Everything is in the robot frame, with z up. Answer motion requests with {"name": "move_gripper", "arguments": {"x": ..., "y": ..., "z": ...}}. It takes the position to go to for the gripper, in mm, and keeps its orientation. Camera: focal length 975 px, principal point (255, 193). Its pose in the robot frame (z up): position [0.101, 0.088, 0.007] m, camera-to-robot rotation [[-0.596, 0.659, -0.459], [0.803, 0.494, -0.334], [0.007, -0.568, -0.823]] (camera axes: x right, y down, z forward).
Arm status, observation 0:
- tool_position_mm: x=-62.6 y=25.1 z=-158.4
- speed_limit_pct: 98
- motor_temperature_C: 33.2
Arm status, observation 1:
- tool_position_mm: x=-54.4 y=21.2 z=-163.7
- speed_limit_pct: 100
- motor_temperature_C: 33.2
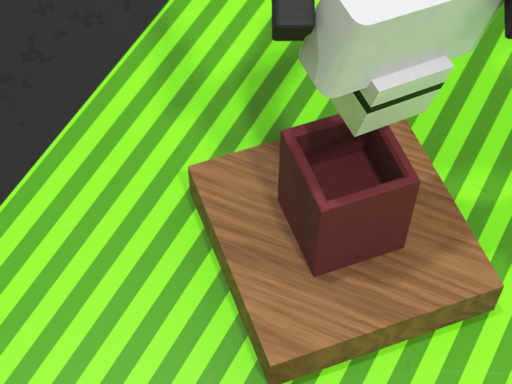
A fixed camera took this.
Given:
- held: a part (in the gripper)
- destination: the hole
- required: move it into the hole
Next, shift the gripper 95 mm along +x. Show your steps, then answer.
Now at x=-54.4 y=21.2 z=-163.7
Move by x=95.0 y=0.0 z=0.0
x: -54.4 + 95.0 = 40.6
y: 21.2 + 0.0 = 21.2
z: -163.7 + 0.0 = -163.7
Answer: {"name": "move_gripper", "arguments": {"x": 40.6, "y": 21.2, "z": -163.7}}
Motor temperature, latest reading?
33.2 C
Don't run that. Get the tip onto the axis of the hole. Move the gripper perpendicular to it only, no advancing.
{"name": "move_gripper", "arguments": {"x": -49.0, "y": 21.4, "z": -163.7}}
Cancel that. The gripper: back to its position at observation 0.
{"name": "move_gripper", "arguments": {"x": -62.6, "y": 25.1, "z": -158.4}}
